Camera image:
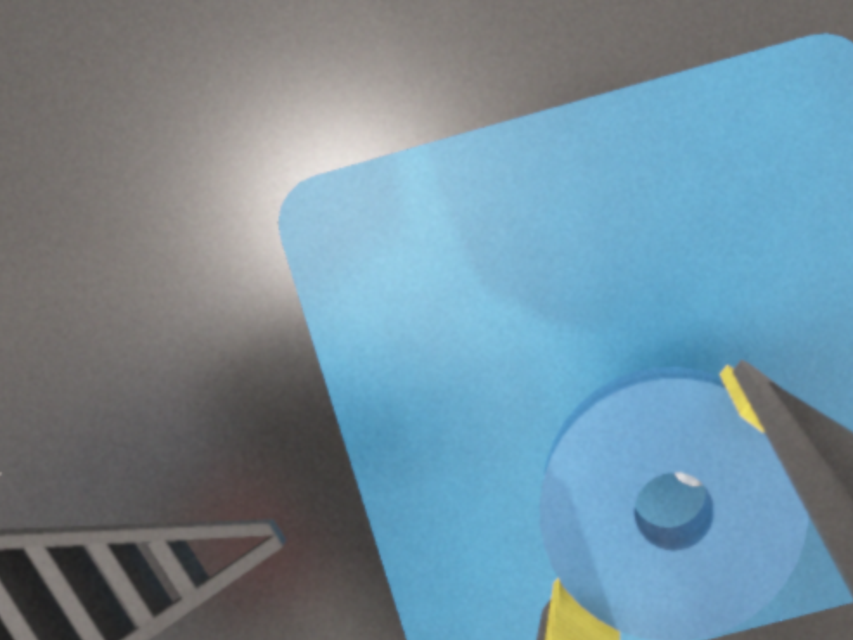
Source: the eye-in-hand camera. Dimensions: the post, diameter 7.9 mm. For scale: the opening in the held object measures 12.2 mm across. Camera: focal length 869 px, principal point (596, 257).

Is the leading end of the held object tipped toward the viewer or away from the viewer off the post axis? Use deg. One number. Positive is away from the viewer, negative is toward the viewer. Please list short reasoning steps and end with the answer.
If it were straight, the held object would be seen about 21° from end-on
It's seen about 20° from end-on
Its rear end leans 21 - 20 = 1° toward the viewer, so its leading end points away from the viewer
=> 1
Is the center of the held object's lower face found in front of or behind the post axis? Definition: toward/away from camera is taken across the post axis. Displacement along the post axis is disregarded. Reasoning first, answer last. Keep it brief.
Leading end at (668, 490), post at (696, 466)
Gap along the axis ≈ 5.3 mm
Pushed straight on, it lands at (666, 479)
Its miss has a component of 5.8 px away from the viewer
Scale that way ≈ 5.75 px/mm
Offset = 5.8 / 5.75 = 1.0 mm
=> behind
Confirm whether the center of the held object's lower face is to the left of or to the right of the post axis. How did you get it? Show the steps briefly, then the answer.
Leading end at (668, 490), post at (696, 466)
Gap along the axis ≈ 5.3 mm
Pushed straight on, it lands at (666, 479)
Its miss has a component of 32.5 px to the left
Scale that way ≈ 5.94 px/mm
Offset = 32.5 / 5.94 = 5.5 mm
=> left
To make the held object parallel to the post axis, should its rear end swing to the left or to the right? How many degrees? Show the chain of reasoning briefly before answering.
Leading end at (668, 490)
10 mm back along its center line: (674, 513)
If it were straight, that would be at (673, 515)
The difference has a component of 1.9 px to the right
At about 6.62 px/mm, that's 1.9 / 6.62 = 0.3 mm
Its rear end leans asin(0.3 / 10) = 2° that way, so its leading end points to the left
=> 2° left
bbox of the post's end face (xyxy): [681, 451, 711, 480]
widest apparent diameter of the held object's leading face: 252 px
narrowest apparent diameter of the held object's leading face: 244 px
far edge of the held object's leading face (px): (697, 608)
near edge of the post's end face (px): (693, 451)
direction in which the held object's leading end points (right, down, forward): [-0.01, -0.08, 1.00]
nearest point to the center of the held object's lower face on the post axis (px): (700, 477)
